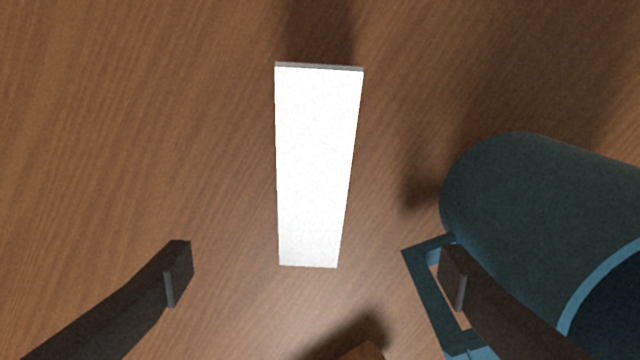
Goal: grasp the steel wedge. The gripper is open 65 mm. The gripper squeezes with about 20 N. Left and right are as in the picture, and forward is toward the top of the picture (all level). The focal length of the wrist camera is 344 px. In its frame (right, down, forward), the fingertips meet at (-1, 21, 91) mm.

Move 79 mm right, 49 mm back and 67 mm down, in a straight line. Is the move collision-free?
No.

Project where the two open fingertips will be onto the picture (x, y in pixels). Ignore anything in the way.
(411, 270) and (541, 272)

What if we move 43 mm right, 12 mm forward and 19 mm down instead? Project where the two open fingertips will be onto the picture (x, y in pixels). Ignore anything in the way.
(349, 189) and (561, 193)

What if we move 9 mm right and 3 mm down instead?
(228, 249) and (465, 253)

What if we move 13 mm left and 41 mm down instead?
(195, 198) and (367, 201)

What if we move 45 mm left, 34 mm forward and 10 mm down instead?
(18, 123) and (268, 127)

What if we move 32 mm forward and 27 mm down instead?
(210, 119) and (421, 123)

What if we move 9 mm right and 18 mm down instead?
(242, 226) and (449, 230)

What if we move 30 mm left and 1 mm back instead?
(79, 260) and (324, 263)

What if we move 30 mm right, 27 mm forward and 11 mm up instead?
(303, 171) and (613, 177)
